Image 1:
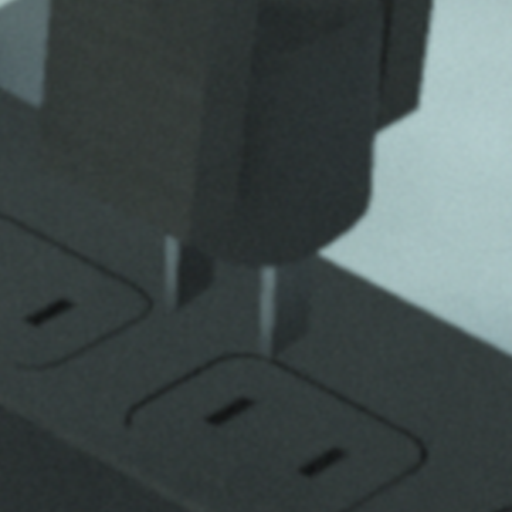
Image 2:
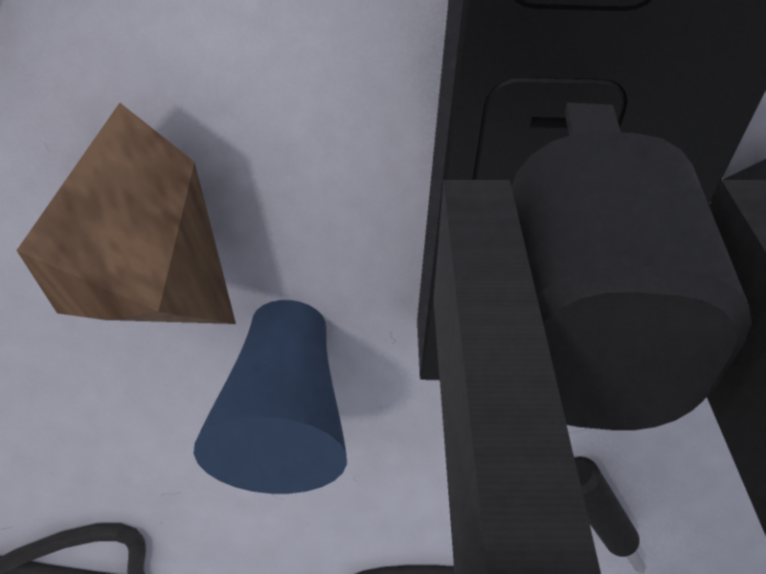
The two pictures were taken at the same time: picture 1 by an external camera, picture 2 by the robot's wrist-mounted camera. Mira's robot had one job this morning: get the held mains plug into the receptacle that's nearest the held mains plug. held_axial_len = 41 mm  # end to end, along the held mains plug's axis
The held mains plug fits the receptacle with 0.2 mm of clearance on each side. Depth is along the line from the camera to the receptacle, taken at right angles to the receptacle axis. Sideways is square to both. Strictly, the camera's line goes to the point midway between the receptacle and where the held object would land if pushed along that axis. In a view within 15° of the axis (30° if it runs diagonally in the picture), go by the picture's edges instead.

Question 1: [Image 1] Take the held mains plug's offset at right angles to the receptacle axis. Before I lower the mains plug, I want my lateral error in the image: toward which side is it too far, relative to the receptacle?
The left.

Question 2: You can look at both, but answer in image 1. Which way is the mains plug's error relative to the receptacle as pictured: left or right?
Left

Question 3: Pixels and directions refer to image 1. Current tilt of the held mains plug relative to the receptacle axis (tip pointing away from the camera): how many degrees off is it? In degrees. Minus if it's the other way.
5

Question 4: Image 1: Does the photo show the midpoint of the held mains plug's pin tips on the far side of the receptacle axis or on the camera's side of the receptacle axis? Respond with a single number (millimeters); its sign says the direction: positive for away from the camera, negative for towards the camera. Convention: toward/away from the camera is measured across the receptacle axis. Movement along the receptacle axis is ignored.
6

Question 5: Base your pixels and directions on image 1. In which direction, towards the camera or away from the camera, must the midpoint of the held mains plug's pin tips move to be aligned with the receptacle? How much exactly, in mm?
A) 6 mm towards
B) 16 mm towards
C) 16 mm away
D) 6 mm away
A

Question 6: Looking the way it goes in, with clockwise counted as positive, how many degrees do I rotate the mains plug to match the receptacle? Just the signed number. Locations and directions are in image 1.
+2

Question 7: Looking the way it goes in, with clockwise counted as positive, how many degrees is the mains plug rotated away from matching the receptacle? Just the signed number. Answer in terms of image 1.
-2

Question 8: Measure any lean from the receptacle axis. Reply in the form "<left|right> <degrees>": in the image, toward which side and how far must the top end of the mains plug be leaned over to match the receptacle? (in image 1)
right 4

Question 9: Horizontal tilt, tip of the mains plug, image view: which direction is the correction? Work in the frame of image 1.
Left
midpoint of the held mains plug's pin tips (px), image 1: [236, 321]
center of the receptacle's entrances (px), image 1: [276, 436]
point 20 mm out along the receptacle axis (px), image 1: [296, 275]
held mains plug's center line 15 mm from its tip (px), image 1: [240, 205]
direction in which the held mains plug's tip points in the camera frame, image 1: [-0.03, 0.71, 0.70]
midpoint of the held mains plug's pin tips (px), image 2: [578, 145]
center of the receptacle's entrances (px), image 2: [543, 156]
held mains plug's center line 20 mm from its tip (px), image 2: [595, 233]
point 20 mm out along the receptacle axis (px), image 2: [567, 234]
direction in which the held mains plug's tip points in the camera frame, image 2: [0.11, -0.71, 0.69]
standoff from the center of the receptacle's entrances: 9 mm
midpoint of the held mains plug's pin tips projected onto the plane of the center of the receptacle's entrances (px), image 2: [565, 112]
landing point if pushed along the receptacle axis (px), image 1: [227, 397]
